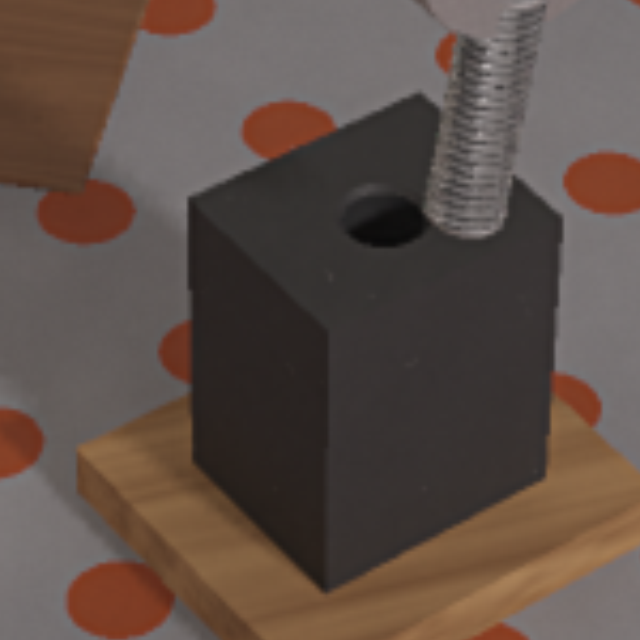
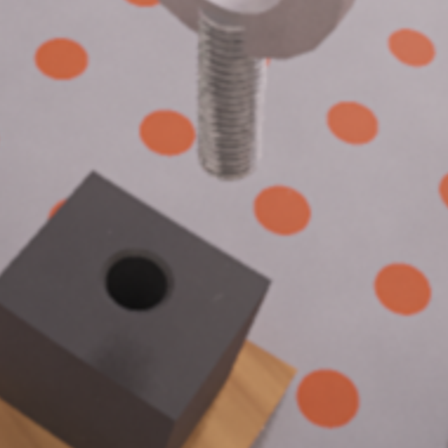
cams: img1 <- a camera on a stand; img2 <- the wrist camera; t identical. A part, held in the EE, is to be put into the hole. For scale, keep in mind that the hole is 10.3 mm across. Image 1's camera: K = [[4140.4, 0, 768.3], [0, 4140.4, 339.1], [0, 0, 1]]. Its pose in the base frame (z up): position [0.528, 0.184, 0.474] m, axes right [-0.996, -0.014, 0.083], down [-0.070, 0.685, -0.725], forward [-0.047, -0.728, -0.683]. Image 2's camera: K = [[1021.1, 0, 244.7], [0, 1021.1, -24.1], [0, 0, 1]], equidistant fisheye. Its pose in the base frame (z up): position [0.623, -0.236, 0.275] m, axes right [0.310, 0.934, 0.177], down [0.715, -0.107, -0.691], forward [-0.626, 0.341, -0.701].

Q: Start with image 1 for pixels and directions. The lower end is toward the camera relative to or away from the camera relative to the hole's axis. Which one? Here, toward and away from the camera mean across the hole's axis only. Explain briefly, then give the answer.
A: Image 1: lower end at (463, 214), hole at (383, 215)
Image 2: lower end at (228, 158), hole at (136, 280)
Let g be the gap along the axis, d the offset away from image 1's camera, and s the offset to the right in image 1
s ≈ 9.8 mm
In image 1 it looks 0.3 mm out along the axis: 0.75 g + 0.67 d - 0.01 s = 0.3
In image 2 it looks 10.3 mm across the axis (right is positive): -0.88 d - 0.47 s = 10.3
Solving: g = 15.7 mm, d = -16.9 mm
=> Toward
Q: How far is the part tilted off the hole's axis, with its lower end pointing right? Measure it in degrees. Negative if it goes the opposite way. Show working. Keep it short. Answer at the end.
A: Lower end at (463, 214)
30 mm back along its center line: (503, 5)
If it were straight, that would be at (472, 19)
The difference has a component of 31.1 px right
At about 8.71 px/mm, that's 31.1 / 8.71 = 3.6 mm
Its back end leans asin(3.6 / 30) = 7° that way, so its lower end points left
=> -7
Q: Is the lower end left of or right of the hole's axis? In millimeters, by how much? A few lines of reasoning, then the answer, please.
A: Lower end at (463, 214), hole at (383, 215)
Gap along the axis ≈ 15.7 mm
Pushed straight in, it lands at (459, 310)
Its miss has a component of 79.2 px right
Scale that way ≈ 8.12 px/mm
Offset = 79.2 / 8.12 = 9.8 mm
=> Right, 9.8 mm
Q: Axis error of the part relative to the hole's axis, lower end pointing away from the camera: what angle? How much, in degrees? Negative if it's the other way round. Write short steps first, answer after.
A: Lower end at (463, 214)
30 mm back along its center line: (503, 5)
If it were straight, that would be at (472, 19)
The difference has a component of 18.0 px away from the camera
At about 5.48 px/mm, that's 18.0 / 5.48 = 3.3 mm
Its back end leans asin(3.3 / 30) = 6° that way, so its lower end points toward the camera
=> -6
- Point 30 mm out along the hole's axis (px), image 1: (388, 28)
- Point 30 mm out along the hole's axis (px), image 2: (156, 182)
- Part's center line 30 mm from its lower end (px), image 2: (233, 21)
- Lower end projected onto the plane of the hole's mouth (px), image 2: (213, 208)
